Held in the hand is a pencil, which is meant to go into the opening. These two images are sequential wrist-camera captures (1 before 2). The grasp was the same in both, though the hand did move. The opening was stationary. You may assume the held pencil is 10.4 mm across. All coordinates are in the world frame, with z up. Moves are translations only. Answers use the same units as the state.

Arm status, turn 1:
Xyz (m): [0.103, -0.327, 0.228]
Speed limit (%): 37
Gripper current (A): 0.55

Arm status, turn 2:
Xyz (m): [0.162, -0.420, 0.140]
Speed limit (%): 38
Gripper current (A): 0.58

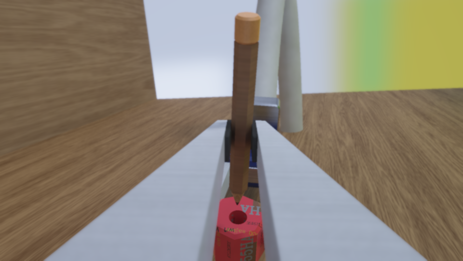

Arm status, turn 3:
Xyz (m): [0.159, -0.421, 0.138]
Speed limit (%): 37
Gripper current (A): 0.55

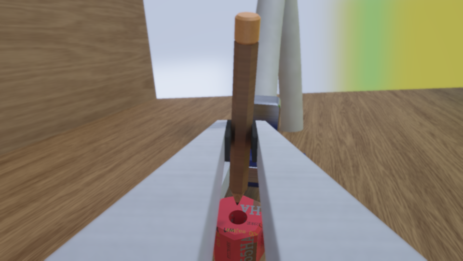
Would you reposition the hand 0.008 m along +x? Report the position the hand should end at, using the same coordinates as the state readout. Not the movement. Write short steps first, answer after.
Now at [0.159, -0.421, 0.138]
Move by [0.008, 0.000, 0.000]
x: 0.159 + 0.008 = 0.167
y: -0.421 + 0.000 = -0.421
z: 0.138 + 0.000 = 0.138
=> [0.167, -0.421, 0.138]
